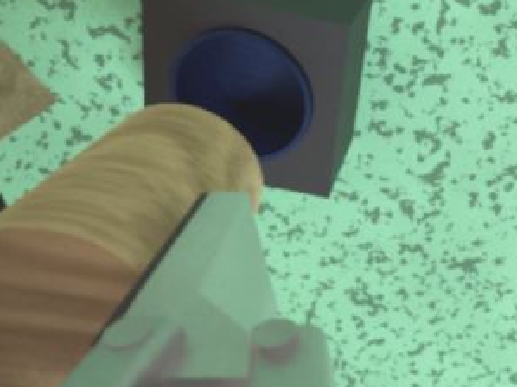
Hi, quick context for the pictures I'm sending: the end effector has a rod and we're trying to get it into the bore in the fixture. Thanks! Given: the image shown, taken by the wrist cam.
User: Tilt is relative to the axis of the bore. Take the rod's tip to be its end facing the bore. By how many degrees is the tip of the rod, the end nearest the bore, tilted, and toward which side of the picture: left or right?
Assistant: 3° to the left

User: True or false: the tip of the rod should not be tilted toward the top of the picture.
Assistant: False

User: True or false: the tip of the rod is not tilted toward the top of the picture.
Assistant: True

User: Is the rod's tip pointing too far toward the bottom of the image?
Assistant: Yes

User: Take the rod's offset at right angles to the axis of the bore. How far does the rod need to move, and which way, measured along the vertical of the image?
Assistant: 3.9 mm toward the top

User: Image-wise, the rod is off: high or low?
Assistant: Low

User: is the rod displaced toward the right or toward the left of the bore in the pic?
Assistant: toward the left
